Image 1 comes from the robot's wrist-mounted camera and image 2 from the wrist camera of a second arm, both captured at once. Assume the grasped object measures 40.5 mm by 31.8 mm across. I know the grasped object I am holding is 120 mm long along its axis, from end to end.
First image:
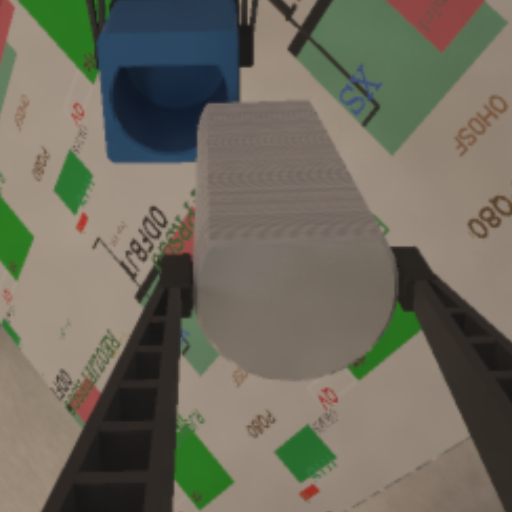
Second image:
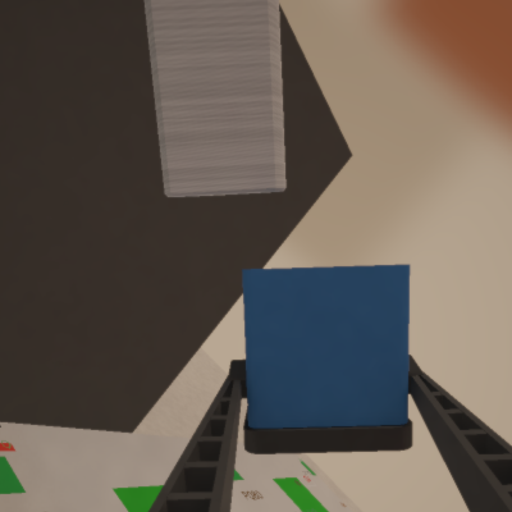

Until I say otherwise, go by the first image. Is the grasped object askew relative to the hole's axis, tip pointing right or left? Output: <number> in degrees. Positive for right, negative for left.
-0.8
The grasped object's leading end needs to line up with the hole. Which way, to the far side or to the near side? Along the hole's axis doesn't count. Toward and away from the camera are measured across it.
Near side
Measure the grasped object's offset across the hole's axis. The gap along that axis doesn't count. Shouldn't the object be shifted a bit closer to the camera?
Yes
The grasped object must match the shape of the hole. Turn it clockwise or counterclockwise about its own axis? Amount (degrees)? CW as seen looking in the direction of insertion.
Clockwise, 0.9 degrees
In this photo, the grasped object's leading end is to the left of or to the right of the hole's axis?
Right
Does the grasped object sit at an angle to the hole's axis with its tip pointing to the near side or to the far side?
Far side
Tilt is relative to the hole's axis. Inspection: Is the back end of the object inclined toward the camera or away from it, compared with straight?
The back end is inclined 8.0° toward the camera.
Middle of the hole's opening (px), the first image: [169, 100]
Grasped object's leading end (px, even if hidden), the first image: [258, 135]
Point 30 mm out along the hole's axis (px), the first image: [165, 132]
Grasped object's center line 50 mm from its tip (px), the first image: [269, 182]
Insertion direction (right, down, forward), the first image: [0.04, -0.50, 0.87]
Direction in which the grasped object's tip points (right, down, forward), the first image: [0.02, -0.37, 0.93]
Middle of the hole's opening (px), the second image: [319, 267]
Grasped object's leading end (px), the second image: [226, 194]
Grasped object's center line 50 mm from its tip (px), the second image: [213, 24]
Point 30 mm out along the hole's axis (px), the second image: [317, 174]
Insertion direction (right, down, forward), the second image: [0.03, 0.99, 0.15]
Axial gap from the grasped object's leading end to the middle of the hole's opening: 25 mm
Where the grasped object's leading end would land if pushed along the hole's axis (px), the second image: [229, 269]
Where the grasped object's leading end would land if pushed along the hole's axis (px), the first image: [255, 108]
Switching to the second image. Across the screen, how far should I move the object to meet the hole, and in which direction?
31 mm to the right
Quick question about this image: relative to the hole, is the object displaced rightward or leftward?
It's displaced leftward.
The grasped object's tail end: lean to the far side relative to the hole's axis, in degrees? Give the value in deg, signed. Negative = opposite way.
-7.9
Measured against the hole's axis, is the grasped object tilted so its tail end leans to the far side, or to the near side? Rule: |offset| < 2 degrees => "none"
Near side
